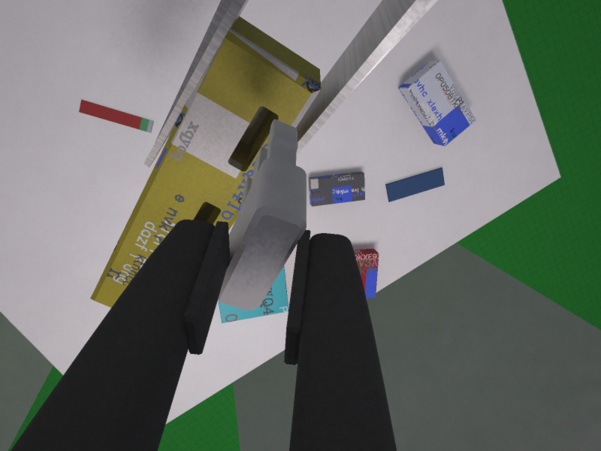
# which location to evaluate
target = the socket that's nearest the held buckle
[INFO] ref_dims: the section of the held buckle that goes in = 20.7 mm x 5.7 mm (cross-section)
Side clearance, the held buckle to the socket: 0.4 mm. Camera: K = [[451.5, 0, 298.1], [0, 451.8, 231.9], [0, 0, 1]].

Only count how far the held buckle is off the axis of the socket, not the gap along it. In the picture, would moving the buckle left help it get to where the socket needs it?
Yes

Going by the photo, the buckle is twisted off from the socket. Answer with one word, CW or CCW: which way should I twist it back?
CW

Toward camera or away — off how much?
10.5 mm toward the camera.

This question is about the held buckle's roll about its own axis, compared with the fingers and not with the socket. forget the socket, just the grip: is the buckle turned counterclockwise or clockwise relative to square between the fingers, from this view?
clockwise

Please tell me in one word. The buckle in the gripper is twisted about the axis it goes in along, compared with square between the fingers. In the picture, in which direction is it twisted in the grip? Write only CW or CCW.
CW

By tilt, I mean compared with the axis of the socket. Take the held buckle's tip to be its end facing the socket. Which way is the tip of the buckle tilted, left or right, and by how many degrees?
Left, 2 degrees

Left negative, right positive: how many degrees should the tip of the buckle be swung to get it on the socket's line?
2°

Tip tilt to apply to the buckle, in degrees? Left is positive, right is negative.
-2°

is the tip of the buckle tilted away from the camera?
no

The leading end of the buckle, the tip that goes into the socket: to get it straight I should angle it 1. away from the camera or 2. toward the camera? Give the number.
1

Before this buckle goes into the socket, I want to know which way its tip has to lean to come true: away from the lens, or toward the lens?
Away from the lens
